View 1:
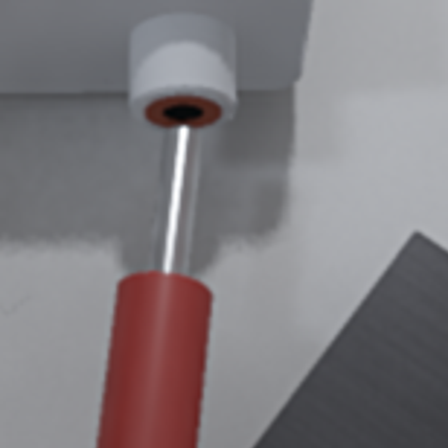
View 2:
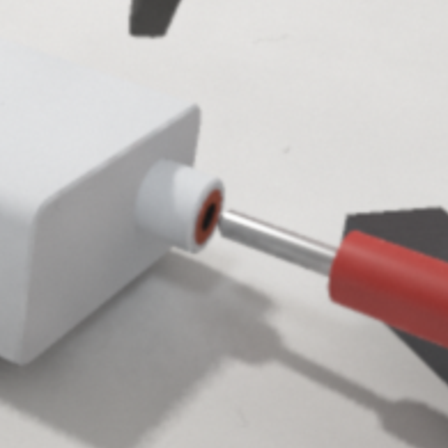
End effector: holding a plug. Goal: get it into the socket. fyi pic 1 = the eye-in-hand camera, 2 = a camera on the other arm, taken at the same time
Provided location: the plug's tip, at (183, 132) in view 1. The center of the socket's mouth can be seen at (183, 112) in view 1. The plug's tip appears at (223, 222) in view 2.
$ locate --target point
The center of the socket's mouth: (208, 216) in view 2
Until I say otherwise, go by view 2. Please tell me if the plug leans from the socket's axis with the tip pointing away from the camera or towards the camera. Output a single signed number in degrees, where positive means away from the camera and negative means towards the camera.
8

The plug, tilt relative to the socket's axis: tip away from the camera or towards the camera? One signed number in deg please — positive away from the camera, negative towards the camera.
8

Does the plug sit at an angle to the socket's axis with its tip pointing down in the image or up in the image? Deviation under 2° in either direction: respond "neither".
neither
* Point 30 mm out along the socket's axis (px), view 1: (186, 393)
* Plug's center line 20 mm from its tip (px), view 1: (162, 310)
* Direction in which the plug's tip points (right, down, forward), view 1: [0.12, -0.91, 0.41]
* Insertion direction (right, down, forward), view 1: [0.00, -0.94, 0.34]
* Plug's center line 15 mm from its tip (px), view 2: (324, 259)
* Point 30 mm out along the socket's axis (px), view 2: (425, 300)
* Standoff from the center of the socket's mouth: 2.2 mm
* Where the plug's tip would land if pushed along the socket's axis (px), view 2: (208, 216)
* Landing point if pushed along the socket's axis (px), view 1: (183, 112)
